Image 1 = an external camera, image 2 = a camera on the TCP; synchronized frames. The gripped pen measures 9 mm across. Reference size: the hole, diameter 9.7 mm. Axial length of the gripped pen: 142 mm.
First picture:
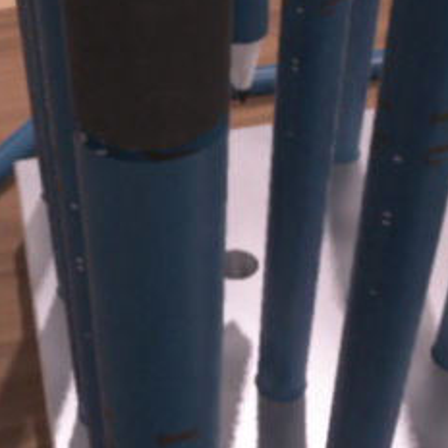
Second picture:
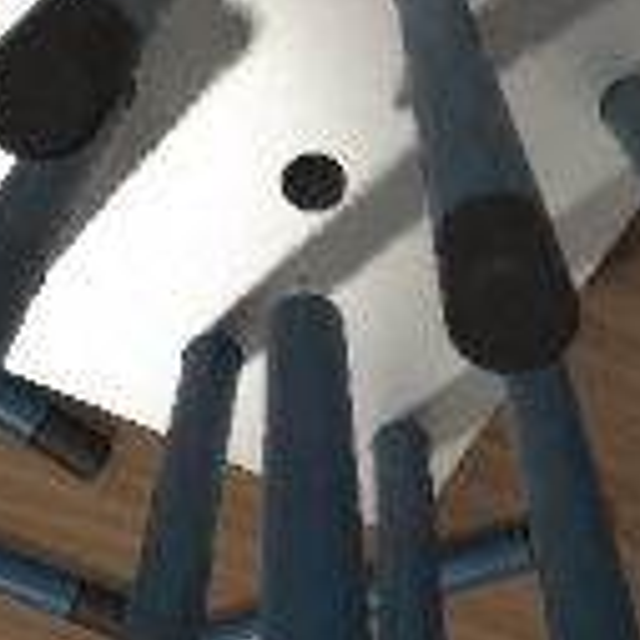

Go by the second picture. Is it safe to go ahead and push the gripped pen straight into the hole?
Not yet. Tilt the gripped pen's tail end 2° left, pivoting on its leading end. Then slide it straight in.
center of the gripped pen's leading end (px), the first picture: [242, 102]
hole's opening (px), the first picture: [235, 264]
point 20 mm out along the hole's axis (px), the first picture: [238, 188]
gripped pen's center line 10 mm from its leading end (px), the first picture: [242, 54]
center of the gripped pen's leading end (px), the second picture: [303, 280]
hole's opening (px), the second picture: [313, 182]
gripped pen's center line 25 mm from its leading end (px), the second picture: [306, 368]
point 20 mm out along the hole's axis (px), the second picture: [309, 227]
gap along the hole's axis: 39.5 mm
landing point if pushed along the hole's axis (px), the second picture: [311, 183]
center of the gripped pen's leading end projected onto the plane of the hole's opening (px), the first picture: [236, 263]
